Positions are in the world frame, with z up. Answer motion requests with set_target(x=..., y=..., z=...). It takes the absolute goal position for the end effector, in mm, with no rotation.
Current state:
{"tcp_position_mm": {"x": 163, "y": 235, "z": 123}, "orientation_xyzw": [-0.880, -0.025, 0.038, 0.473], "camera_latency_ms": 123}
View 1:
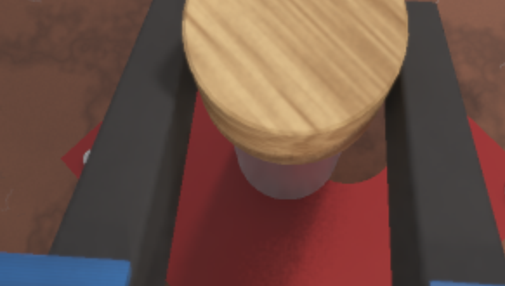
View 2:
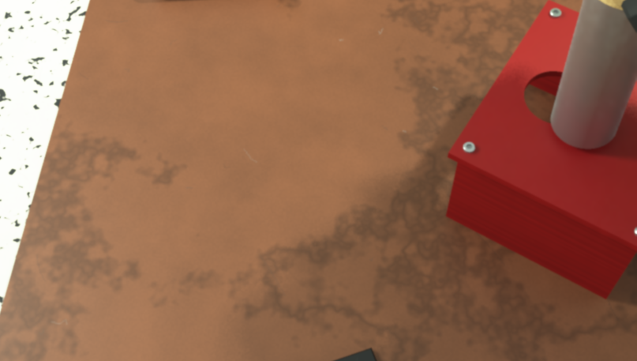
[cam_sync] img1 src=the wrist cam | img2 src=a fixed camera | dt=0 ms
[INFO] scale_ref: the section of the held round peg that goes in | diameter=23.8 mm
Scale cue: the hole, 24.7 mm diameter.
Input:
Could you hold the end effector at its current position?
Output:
set_target(x=163, y=235, z=123)
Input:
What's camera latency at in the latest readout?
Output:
123 ms
